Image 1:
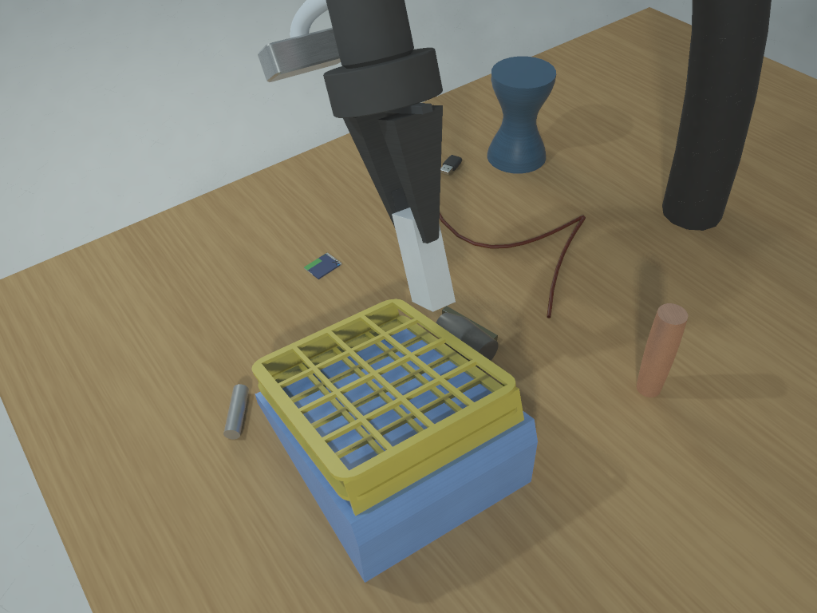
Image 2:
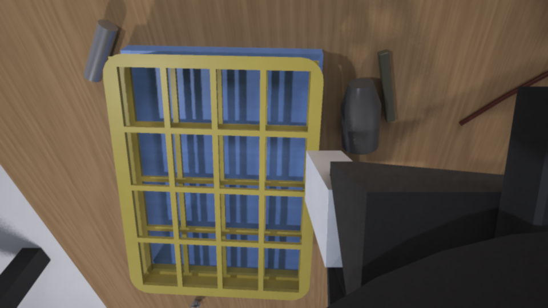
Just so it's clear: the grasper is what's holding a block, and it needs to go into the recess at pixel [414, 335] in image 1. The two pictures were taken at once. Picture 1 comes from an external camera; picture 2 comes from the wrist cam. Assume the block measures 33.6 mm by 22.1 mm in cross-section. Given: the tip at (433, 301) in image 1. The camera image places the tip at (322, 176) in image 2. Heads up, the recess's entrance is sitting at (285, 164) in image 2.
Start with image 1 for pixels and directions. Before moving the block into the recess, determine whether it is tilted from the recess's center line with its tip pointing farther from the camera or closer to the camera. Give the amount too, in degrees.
Closer, 6°
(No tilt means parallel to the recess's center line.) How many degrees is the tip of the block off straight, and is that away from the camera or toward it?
6°, toward the camera
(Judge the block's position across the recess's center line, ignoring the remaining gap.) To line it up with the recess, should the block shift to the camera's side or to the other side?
the camera's side
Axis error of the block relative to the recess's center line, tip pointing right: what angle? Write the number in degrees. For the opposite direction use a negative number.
0
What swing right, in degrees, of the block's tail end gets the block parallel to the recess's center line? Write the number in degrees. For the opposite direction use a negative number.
0
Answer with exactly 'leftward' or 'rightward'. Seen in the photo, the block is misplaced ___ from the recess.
rightward
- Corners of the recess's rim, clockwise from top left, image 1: (387, 333), (417, 319), (442, 337), (411, 352)
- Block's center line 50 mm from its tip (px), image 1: (421, 245)
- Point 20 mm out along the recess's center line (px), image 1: (409, 315)
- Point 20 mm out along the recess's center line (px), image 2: (285, 175)
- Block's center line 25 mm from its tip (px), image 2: (329, 188)
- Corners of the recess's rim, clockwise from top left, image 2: (265, 136), (307, 137), (304, 191), (264, 190)
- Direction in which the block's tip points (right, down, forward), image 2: [0.00, -0.20, 0.98]
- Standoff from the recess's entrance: 21.2 mm
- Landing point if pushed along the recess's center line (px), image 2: (319, 165)
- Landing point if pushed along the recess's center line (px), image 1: (438, 323)
